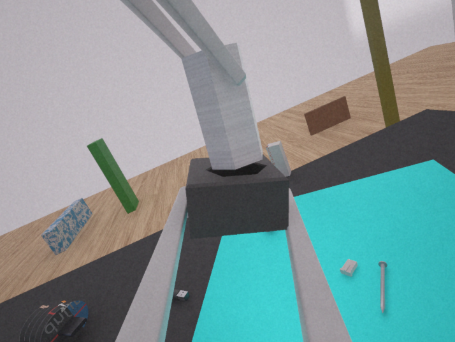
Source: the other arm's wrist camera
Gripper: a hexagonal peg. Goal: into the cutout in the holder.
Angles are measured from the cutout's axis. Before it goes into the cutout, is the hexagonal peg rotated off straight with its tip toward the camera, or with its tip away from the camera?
It's rotated with its tip away from the camera.

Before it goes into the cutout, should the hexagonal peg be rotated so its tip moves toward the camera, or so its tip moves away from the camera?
It should be rotated so its tip moves toward the camera.

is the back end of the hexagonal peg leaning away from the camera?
no

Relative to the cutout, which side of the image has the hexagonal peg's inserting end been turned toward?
Right

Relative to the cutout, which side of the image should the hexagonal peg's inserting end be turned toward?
Left

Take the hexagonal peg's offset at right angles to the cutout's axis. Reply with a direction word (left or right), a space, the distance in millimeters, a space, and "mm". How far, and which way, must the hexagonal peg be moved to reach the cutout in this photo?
left 1.4 mm

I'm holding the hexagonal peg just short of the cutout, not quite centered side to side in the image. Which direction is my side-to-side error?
Rightward.

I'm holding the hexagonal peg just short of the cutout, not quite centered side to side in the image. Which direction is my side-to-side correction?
Leftward.
